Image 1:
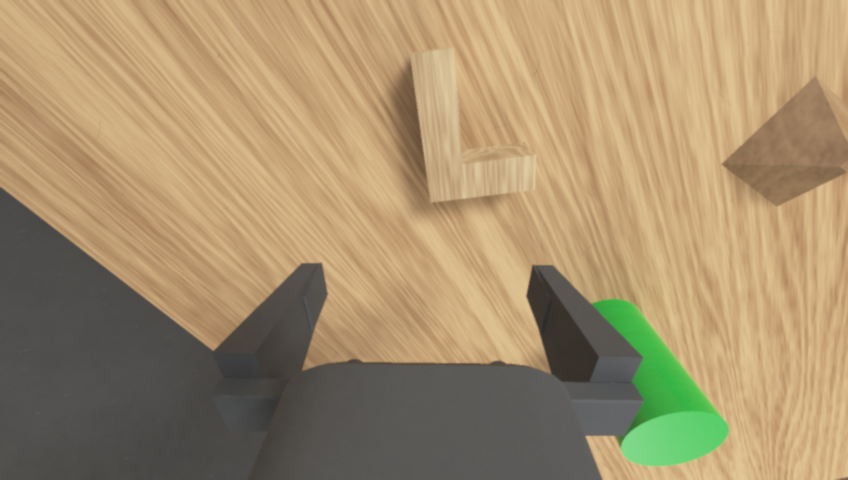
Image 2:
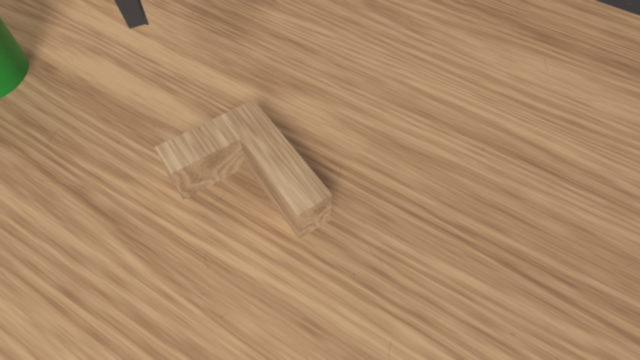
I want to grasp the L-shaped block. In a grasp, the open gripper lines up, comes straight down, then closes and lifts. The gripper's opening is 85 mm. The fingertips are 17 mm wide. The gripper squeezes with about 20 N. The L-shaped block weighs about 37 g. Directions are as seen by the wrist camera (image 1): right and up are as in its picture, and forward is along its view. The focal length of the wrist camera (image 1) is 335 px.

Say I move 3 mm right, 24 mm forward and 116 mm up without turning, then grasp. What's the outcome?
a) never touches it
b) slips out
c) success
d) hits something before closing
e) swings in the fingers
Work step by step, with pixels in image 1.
Open fingertips: (346, 36) and (520, 36)
Their height above the table: 14 mm
Way in: clear.
The fingers overlap it by 12 mm from their tips.
Width at the pads: 20 mm
Once gripped, the pads press on it head-on.
Weight: about 37 g
Center of mass: (459, 142), 48 mm horizontally from the middle of where it's gripped
The pads can hold that.
Answer: c
